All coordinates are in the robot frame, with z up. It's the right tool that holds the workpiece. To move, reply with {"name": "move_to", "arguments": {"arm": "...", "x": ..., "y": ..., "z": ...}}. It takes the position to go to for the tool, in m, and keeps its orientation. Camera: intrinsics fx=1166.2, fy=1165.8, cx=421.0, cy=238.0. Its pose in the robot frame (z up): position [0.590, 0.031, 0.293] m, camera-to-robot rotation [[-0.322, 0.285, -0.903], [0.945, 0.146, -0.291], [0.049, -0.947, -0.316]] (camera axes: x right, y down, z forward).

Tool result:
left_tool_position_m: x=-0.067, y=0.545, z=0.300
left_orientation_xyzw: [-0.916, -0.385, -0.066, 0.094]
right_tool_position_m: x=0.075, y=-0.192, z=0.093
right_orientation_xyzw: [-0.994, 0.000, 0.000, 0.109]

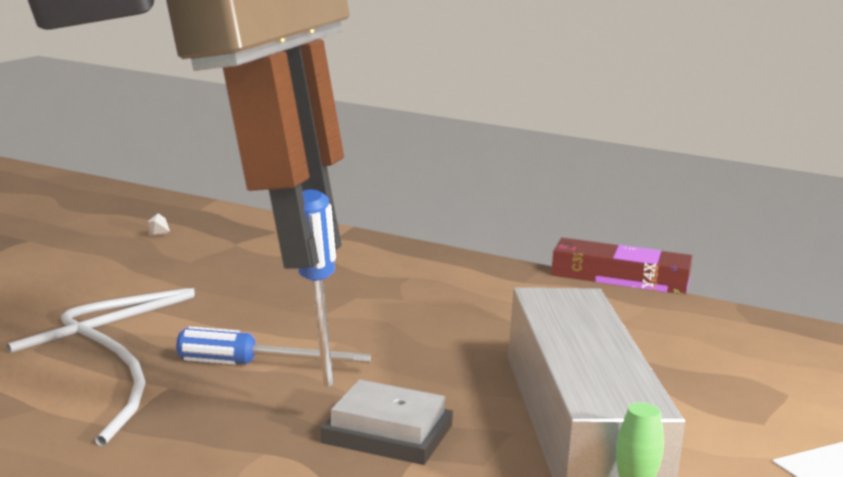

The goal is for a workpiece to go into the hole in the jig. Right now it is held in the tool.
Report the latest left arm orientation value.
[-0.916, -0.385, -0.066, 0.094]
